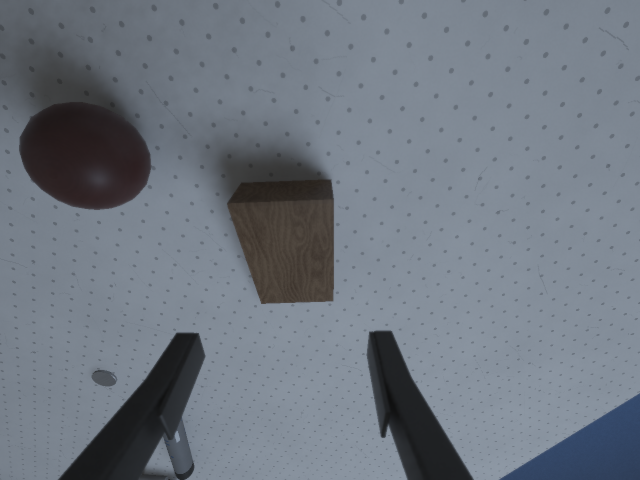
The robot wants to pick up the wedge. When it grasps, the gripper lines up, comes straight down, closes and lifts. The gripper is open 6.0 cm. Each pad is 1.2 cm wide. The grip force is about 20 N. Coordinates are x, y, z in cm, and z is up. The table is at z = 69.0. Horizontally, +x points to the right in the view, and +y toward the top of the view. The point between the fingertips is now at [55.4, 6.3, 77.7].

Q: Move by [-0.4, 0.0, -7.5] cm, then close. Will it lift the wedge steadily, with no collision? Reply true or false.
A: true

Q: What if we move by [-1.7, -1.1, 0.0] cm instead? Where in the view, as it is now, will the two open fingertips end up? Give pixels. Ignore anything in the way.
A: [163, 365] and [320, 364]

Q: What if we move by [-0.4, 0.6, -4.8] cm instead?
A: [224, 258] and [345, 257]
